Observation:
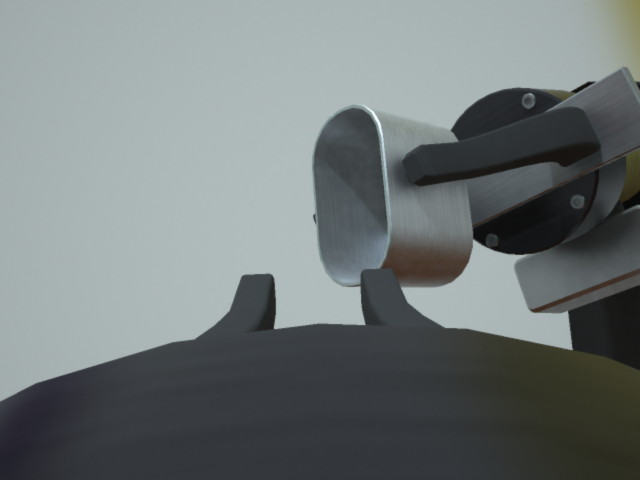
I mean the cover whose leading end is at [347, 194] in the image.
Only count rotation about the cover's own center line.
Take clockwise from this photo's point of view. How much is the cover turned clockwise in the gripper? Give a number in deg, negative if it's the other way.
+11.0
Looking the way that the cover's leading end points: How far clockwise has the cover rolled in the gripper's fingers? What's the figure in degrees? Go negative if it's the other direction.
-11.0
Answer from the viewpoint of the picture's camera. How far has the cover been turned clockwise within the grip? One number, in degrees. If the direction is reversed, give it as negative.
+11.0
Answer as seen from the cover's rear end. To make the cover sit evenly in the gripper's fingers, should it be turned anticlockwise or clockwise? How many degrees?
clockwise, 11.0°
